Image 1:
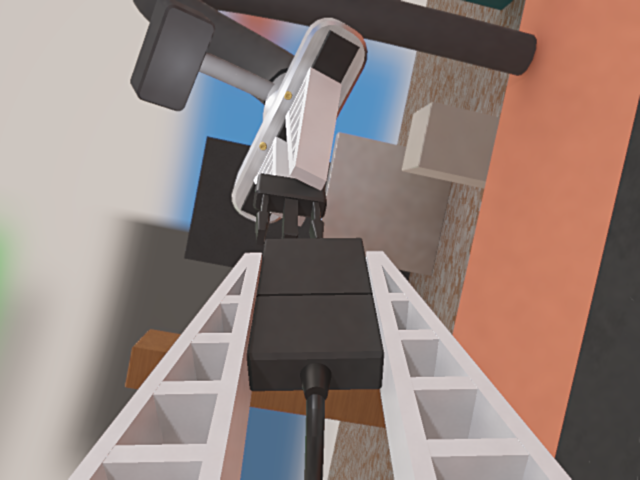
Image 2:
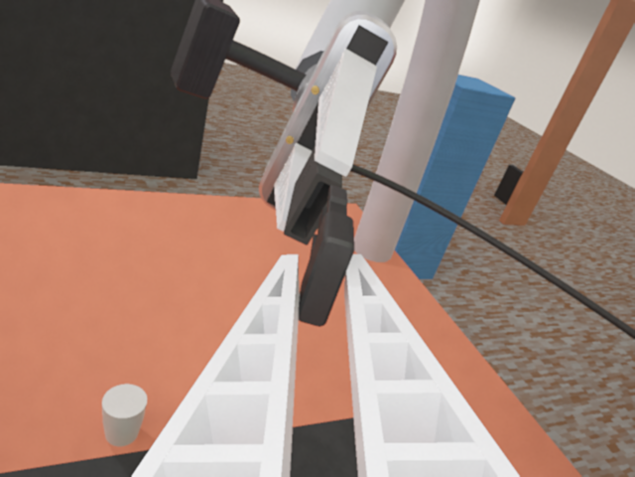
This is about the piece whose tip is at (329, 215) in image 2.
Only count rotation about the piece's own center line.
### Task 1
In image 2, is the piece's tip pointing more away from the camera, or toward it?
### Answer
Away
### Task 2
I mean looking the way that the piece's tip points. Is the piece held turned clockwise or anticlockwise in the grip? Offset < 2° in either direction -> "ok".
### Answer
Clockwise
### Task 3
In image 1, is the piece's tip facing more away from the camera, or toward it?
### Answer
Toward
